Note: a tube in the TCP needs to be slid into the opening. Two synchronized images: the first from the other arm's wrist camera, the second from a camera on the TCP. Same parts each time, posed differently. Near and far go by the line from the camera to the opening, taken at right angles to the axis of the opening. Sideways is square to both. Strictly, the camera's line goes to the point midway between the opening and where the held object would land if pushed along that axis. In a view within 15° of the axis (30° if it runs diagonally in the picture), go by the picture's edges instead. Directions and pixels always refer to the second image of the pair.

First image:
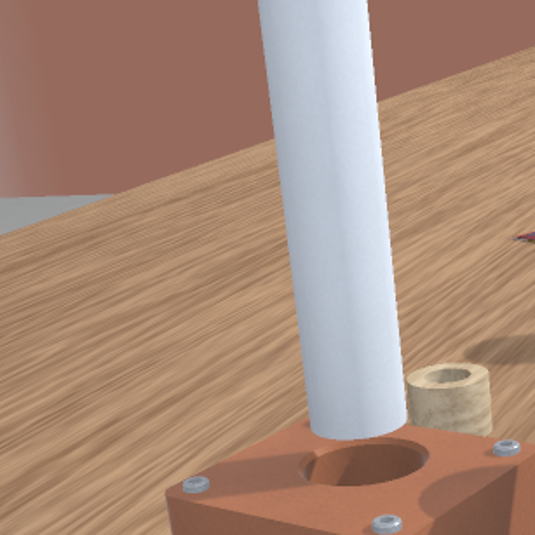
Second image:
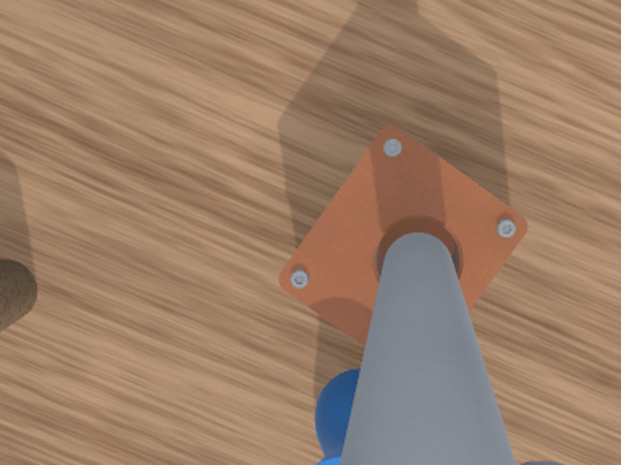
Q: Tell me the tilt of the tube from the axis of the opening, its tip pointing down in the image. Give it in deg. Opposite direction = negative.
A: 0.0
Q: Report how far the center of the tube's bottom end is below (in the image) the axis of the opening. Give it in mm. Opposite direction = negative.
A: 0.0
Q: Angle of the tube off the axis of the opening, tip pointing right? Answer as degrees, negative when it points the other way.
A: 0.0
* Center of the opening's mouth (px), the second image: [417, 260]
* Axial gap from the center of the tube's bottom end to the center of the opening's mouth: 7.9 mm

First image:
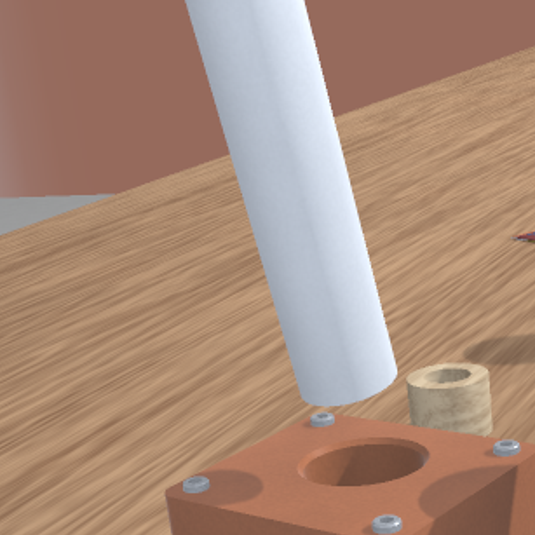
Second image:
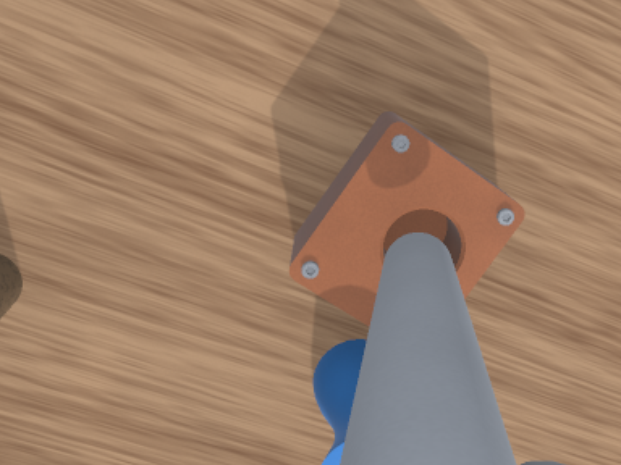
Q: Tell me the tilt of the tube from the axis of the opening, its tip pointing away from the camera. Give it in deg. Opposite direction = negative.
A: 10.1
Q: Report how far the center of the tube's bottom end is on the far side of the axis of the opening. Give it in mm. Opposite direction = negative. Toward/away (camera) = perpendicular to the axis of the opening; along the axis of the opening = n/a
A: -2.4
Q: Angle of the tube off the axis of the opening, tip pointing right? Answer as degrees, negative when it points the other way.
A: 4.0
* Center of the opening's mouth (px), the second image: [423, 248]
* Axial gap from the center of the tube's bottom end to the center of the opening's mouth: 17.5 mm

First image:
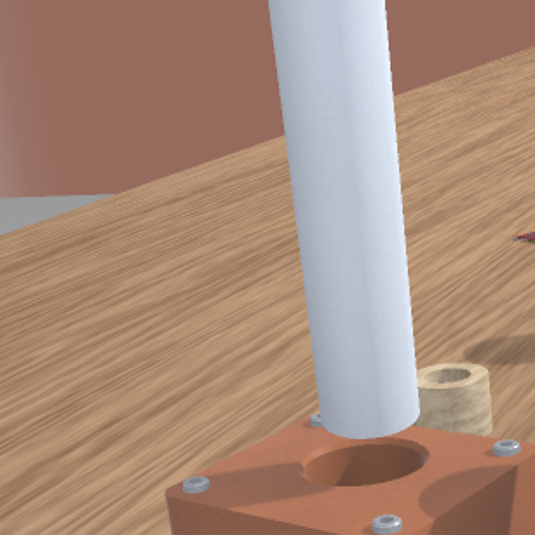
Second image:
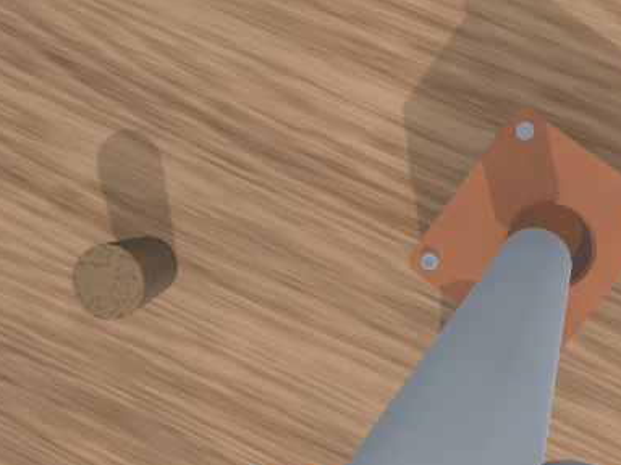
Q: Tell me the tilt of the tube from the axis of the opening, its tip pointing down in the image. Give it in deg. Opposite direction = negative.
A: -0.6
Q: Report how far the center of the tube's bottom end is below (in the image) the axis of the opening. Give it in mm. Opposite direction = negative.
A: 2.6
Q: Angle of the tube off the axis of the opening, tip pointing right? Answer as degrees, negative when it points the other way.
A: 8.3
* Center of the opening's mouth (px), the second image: [549, 245]
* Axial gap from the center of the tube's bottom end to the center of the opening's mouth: 10.8 mm

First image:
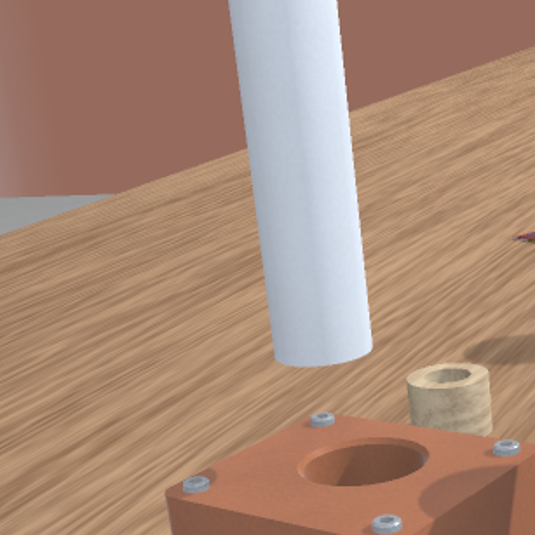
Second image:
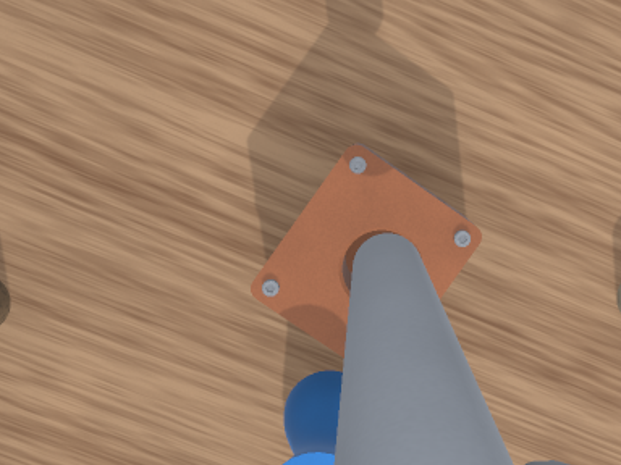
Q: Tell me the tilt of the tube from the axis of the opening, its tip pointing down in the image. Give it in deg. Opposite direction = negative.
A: 0.0
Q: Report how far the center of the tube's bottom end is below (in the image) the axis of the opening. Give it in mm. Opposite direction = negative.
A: -5.3
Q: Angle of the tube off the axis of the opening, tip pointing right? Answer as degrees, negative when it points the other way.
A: -0.5
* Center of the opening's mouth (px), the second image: [381, 269]
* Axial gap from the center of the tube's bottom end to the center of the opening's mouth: 22.2 mm
